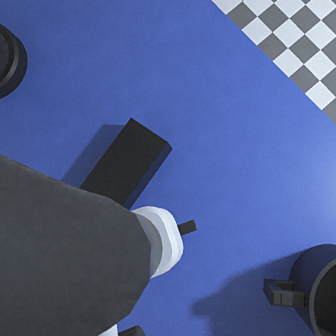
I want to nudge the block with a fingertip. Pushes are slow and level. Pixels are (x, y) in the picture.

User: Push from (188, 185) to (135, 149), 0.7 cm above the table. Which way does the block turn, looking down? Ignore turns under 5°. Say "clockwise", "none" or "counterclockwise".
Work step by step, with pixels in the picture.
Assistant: In the picture, it goes mostly left.
The center of mass is at (126, 169).
The push's line passes above the center of mass.
Pushing left, above the center of mass, turns it counterclockwise.
Answer: counterclockwise
